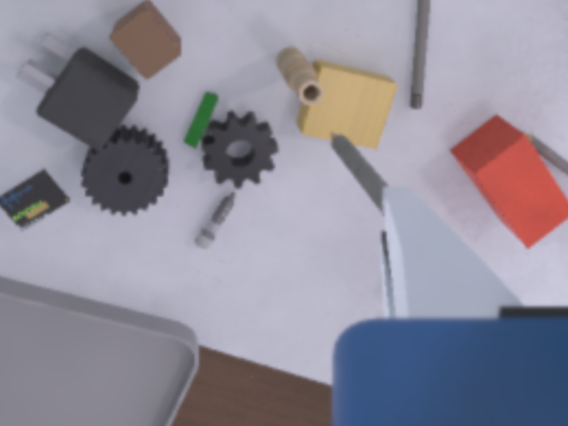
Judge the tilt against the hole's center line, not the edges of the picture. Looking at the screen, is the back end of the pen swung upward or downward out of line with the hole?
upward

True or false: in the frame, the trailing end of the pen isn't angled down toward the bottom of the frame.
True

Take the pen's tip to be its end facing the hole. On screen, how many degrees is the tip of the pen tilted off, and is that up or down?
2.0°, down

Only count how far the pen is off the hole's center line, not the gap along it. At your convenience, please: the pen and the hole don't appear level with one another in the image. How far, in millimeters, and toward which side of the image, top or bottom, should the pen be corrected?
Toward the top, 3.1 mm

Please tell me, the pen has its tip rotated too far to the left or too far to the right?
Too far to the left.

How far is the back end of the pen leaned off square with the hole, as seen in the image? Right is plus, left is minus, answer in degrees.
2.3°
